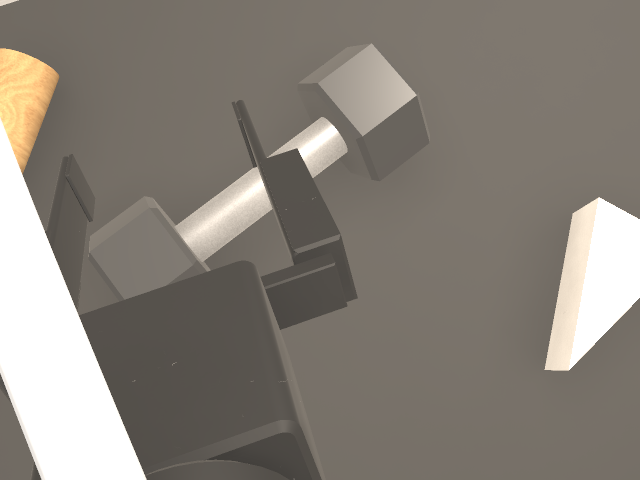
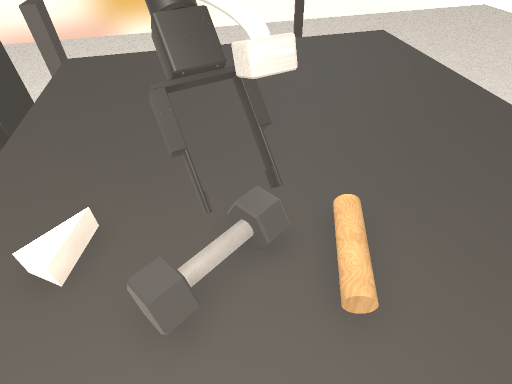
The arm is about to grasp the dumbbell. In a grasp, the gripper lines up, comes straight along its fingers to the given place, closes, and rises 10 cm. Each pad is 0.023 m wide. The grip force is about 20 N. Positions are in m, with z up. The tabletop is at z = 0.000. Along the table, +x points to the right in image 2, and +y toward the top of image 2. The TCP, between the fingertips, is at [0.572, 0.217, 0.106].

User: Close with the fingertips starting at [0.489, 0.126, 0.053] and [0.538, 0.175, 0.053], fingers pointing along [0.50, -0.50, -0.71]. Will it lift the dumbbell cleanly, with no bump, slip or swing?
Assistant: No
